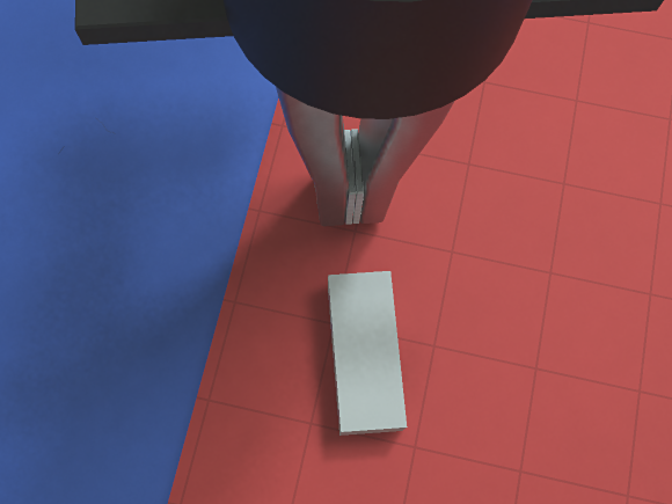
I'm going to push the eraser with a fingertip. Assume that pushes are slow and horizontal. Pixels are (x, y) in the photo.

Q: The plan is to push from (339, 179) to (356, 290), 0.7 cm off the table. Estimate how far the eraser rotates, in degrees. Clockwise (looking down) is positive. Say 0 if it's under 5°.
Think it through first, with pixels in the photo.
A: In the photo, it goes mostly down.
The center of mass is at (365, 352).
The push's line passes through the center of mass.
Pushing down, through the center of mass, slides it with almost no turn.
Answer: 0
